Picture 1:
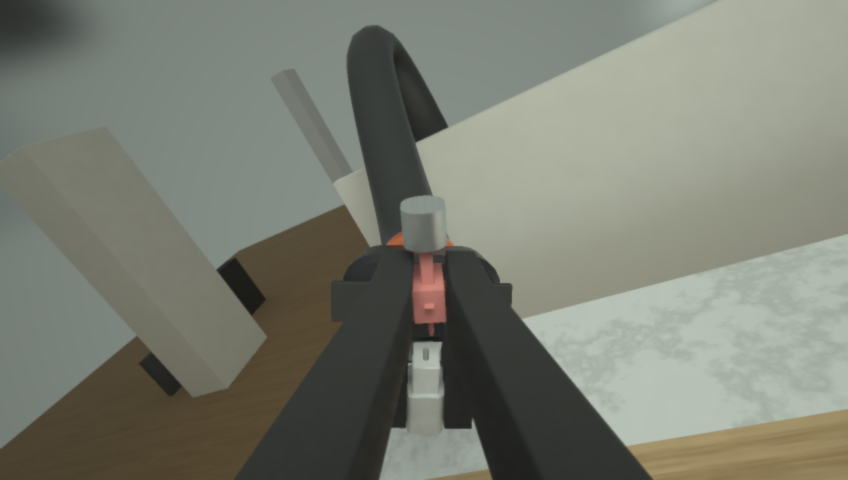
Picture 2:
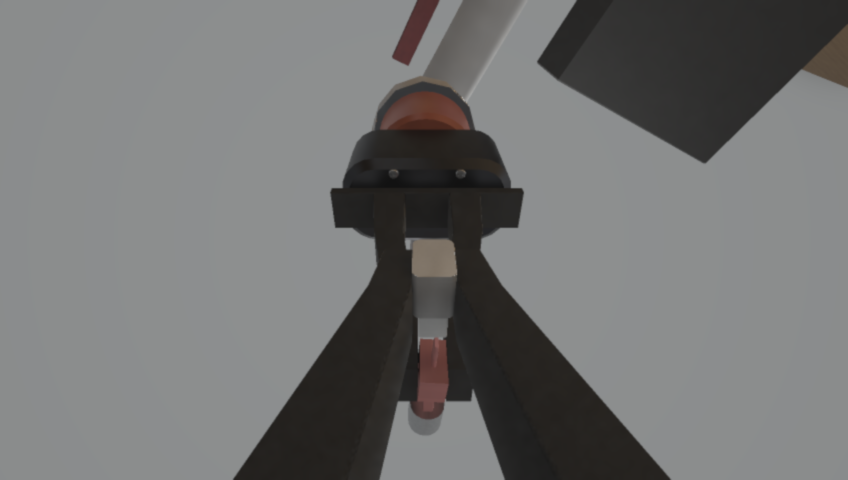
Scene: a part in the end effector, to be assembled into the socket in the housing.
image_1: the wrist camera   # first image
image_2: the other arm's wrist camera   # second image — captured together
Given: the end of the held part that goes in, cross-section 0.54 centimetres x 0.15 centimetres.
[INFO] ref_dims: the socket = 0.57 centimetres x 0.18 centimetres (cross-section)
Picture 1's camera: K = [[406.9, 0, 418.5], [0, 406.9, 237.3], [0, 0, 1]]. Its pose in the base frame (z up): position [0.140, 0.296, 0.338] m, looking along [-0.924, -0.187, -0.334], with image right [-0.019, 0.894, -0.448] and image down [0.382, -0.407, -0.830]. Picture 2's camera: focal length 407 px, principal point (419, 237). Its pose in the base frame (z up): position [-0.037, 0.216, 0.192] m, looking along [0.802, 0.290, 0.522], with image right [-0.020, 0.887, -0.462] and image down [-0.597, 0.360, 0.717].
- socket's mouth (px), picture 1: (426, 354)
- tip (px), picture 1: (431, 331)
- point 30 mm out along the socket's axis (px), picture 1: (428, 262)
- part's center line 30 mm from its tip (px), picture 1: (424, 237)
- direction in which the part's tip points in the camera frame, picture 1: [0.07, 0.92, 0.38]
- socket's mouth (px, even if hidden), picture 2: (432, 321)
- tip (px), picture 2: (436, 342)
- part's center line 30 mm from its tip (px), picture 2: (426, 399)
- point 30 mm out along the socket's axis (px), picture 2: (430, 383)
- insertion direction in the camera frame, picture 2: [0.00, -0.80, -0.60]
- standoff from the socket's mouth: 6.8 mm
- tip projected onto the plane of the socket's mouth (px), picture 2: (437, 326)
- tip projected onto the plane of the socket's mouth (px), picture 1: (430, 350)

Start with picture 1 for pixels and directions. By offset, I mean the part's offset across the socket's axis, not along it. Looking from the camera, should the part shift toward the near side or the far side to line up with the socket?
Near side

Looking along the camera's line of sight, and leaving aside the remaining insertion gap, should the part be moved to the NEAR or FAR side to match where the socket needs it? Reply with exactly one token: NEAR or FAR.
NEAR

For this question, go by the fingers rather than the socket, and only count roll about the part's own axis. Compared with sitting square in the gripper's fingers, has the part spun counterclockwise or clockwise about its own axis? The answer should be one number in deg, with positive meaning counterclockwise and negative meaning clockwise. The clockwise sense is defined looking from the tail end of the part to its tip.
0

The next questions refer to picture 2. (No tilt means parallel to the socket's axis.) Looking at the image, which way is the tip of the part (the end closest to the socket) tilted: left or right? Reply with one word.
right

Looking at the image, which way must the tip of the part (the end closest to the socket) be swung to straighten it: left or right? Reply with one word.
left
